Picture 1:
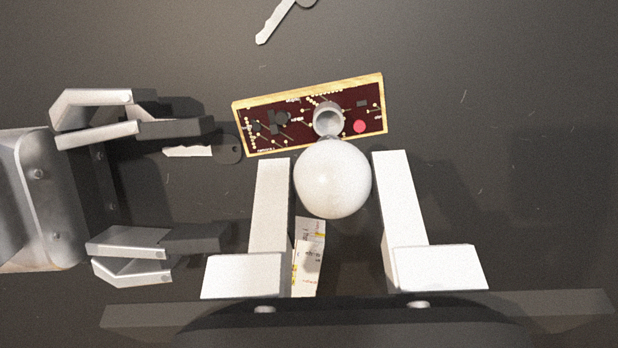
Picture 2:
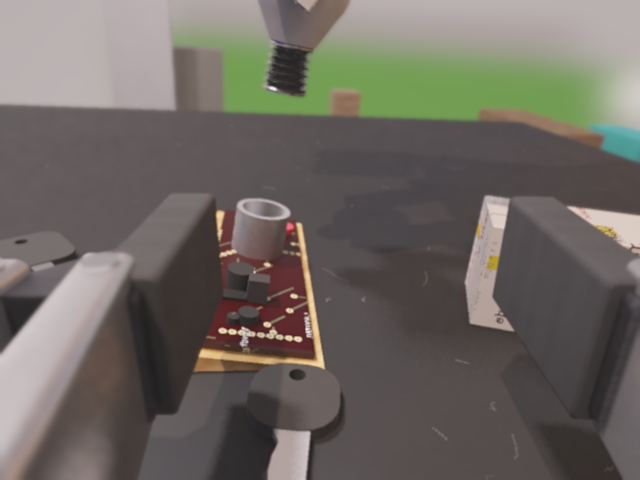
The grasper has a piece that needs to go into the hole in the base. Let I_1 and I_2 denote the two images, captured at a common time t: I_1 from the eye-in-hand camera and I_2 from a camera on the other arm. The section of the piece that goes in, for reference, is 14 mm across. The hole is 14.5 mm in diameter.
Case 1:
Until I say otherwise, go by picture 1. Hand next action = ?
It's lined up and straight, so push it straight in.
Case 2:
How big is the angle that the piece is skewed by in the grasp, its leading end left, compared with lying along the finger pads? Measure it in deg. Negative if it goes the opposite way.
0
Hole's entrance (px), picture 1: (328, 122)
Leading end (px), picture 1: (329, 147)
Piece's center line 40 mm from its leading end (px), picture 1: (332, 190)
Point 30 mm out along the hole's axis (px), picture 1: (329, 141)
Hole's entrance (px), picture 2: (264, 208)
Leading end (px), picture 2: (284, 91)
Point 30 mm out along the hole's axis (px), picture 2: (279, 121)
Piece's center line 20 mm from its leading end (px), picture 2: (296, 21)
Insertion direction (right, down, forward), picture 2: [-0.21, 0.89, 0.40]
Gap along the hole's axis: 39.0 mm
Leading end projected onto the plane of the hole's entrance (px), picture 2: (264, 208)
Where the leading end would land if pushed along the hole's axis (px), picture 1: (328, 122)
